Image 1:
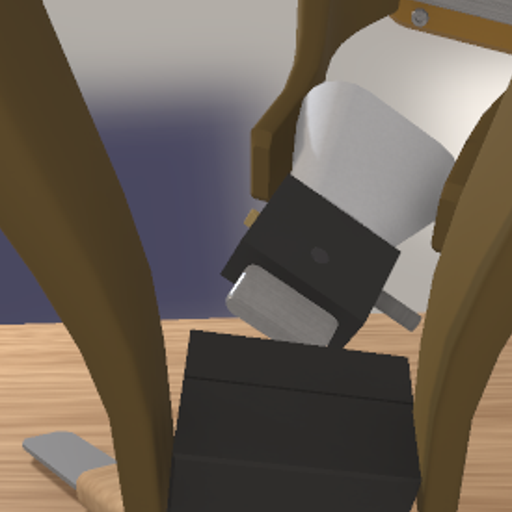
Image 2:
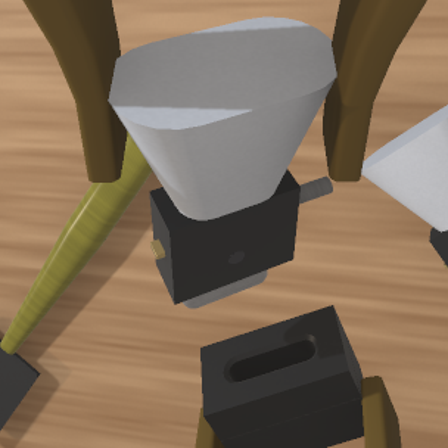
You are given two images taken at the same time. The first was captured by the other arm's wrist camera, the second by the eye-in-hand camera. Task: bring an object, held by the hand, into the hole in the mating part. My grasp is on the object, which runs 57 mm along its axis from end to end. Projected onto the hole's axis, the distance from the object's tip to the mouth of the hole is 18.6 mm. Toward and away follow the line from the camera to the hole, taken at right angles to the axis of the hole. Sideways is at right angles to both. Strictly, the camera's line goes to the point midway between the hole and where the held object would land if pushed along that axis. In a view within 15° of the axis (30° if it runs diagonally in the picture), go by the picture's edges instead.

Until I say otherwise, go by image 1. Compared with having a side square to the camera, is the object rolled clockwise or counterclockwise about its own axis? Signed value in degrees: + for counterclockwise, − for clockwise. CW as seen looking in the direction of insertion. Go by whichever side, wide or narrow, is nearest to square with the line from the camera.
+4

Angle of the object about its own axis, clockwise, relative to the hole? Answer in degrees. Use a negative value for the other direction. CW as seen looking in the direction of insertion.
-19

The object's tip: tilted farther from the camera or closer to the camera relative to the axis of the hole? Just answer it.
Farther

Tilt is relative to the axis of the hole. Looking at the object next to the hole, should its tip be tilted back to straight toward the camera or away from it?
Its tip should be tilted back toward the camera.

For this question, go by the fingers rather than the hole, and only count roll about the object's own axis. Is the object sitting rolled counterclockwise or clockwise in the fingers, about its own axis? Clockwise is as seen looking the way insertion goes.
Counterclockwise

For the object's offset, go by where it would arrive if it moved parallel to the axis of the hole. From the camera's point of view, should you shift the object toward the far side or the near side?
The near side

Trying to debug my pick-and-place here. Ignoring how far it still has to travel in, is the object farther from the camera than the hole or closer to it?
Farther

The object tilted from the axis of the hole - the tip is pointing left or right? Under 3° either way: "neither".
Left

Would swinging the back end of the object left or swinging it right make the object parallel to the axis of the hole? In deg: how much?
21° left
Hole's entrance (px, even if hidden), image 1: (292, 386)
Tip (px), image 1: (272, 330)
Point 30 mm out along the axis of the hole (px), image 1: (295, 267)
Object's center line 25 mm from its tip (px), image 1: (325, 243)
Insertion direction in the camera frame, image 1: [0.04, 0.69, -0.72]
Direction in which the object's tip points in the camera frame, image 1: [-0.32, 0.69, -0.65]
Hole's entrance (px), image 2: (270, 358)
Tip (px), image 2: (225, 288)
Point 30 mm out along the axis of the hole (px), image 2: (219, 266)
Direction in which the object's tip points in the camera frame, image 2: [-0.04, 0.77, 0.64]
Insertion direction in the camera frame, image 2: [0.32, 0.77, 0.55]
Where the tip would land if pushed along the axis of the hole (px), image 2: (255, 342)
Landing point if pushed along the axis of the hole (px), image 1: (268, 408)

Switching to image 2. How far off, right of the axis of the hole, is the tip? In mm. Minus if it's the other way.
-1.2

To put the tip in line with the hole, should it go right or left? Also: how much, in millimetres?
1.2 mm right
